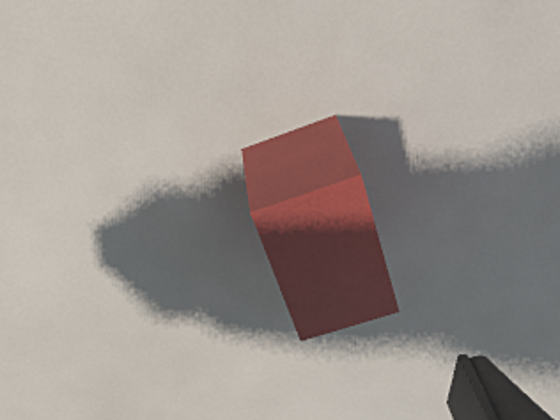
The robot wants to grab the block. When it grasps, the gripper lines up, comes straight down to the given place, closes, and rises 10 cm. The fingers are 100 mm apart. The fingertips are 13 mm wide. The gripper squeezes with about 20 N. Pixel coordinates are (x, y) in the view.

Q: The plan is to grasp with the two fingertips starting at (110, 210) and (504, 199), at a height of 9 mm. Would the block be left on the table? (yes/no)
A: no
